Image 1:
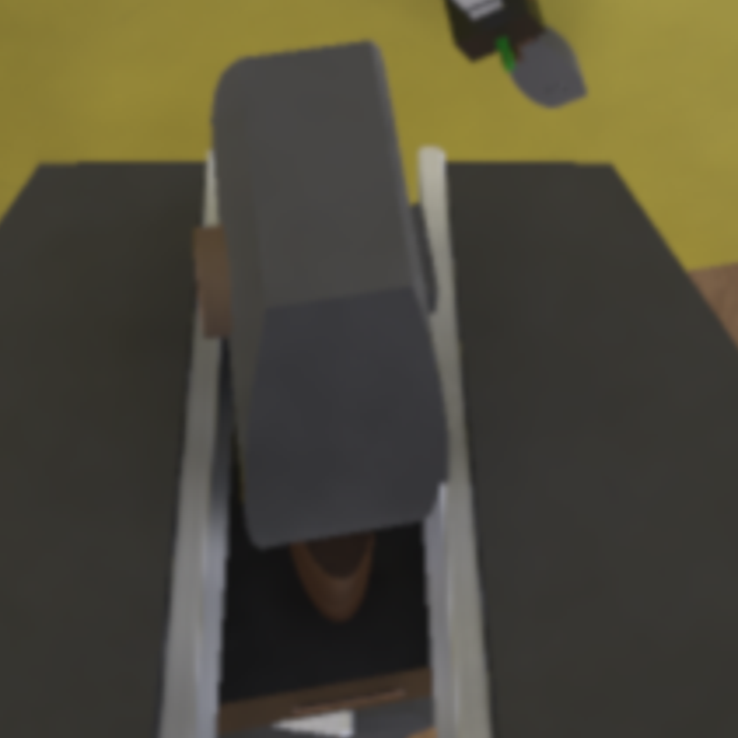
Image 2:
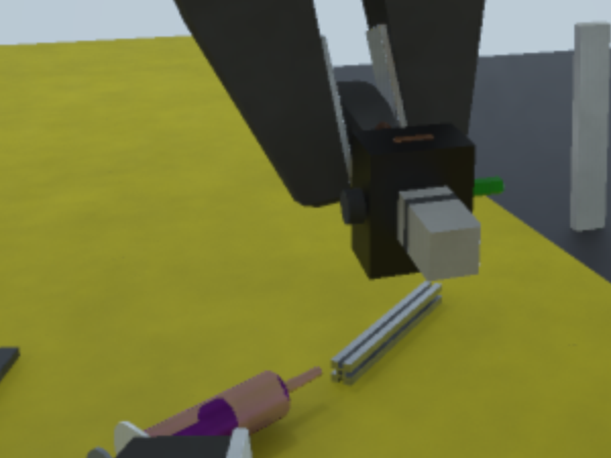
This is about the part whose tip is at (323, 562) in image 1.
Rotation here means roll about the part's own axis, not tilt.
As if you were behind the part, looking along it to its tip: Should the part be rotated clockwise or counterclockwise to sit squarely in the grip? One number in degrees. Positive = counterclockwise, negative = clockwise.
-8
